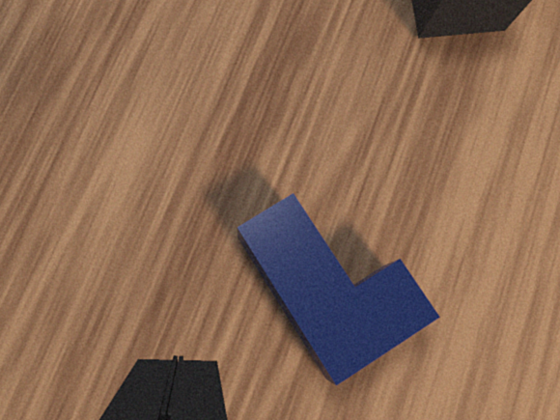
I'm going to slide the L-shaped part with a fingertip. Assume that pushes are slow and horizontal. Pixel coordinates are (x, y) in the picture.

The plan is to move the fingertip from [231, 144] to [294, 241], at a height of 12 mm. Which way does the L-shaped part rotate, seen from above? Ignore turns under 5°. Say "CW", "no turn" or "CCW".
no turn

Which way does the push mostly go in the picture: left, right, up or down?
down
